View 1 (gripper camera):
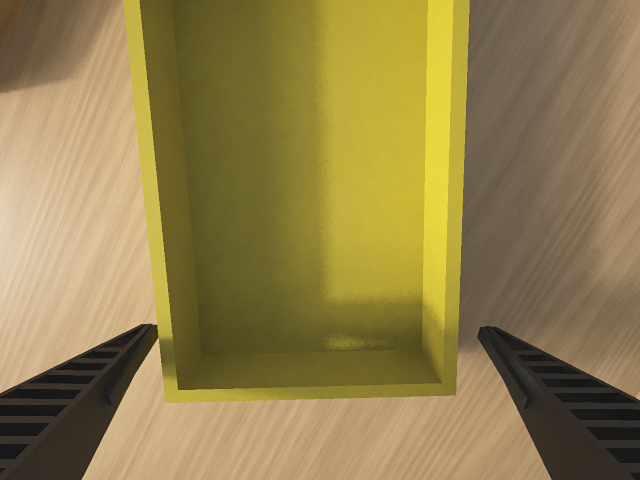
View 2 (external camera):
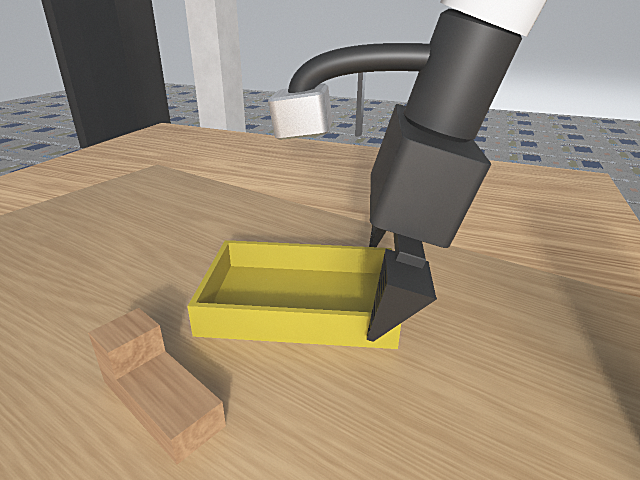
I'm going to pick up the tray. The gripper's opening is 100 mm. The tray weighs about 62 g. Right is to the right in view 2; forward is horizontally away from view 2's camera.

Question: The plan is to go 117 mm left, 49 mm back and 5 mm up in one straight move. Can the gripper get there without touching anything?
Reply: No.
